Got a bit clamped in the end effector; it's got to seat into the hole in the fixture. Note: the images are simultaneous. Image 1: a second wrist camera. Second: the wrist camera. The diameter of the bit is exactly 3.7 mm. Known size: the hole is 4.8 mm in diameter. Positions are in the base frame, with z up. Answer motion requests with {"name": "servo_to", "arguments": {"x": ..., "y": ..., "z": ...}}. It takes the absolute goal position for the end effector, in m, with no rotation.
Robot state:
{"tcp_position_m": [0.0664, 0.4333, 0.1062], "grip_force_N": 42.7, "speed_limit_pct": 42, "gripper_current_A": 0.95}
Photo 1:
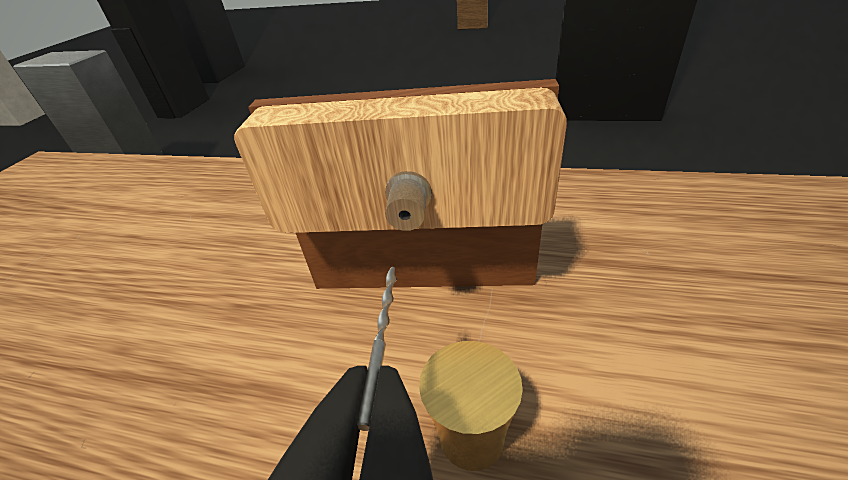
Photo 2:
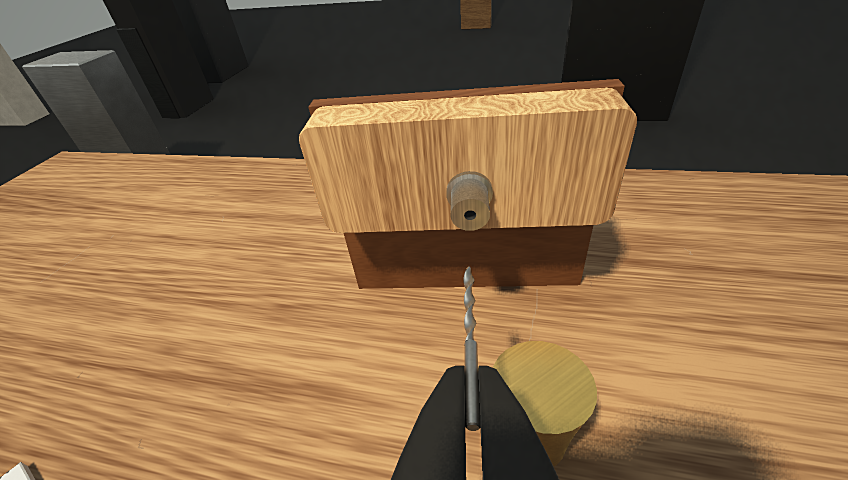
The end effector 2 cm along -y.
{"name": "servo_to", "arguments": {"x": 0.0664, "y": 0.4133, "z": 0.1062}}
